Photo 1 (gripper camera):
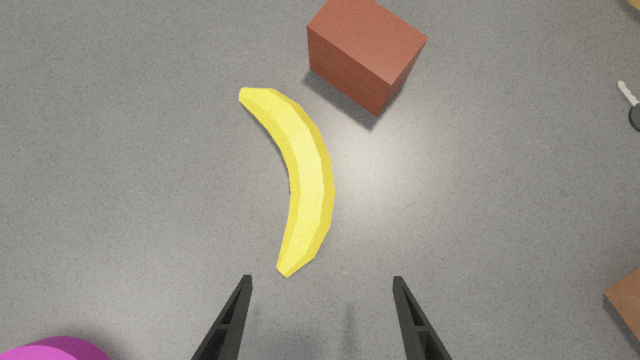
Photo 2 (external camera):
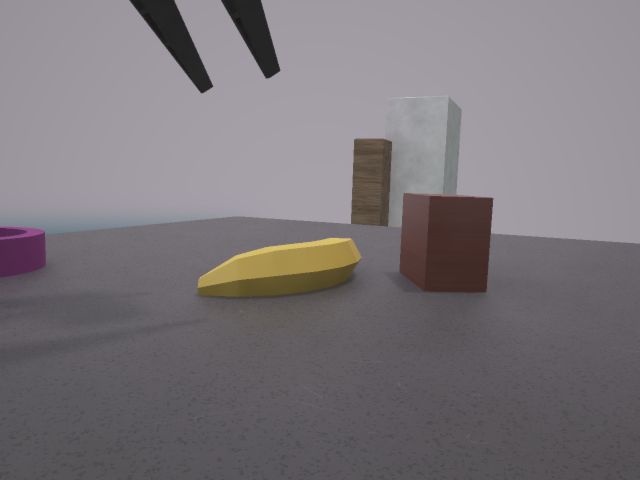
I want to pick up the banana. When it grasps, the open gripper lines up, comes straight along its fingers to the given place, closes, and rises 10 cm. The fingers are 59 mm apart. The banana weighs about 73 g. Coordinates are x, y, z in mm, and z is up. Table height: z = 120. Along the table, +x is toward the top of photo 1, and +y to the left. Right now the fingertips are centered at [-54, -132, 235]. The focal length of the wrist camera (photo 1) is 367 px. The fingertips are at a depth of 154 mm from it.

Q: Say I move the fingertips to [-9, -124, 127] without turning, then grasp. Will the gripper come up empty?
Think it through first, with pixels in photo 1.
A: Open fingertips: [272, 201] and [353, 201]
Their height above the table: 7 mm
Way in: clear.
The fingers overlap it by 26 mm from their tips.
Width at the pads: 31 mm
Once gripped, the pads press on it about 5° from head-on.
Weight: about 73 g
Center of mass: [297, 168]
The pads can hold that.
Answer: No.

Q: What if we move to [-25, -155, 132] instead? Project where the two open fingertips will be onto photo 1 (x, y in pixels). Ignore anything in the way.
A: [313, 223] and [396, 224]

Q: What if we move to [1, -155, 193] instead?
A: [312, 170] and [418, 171]

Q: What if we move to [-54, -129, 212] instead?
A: [255, 276] and [378, 277]

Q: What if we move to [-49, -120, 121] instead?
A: [265, 257] and [346, 258]

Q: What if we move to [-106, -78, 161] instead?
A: [183, 358] and [282, 358]

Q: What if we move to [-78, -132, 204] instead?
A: [262, 324] and [382, 325]

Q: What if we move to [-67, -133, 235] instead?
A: [255, 314] and [397, 316]

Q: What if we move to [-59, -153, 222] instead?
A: [303, 289] and [434, 290]
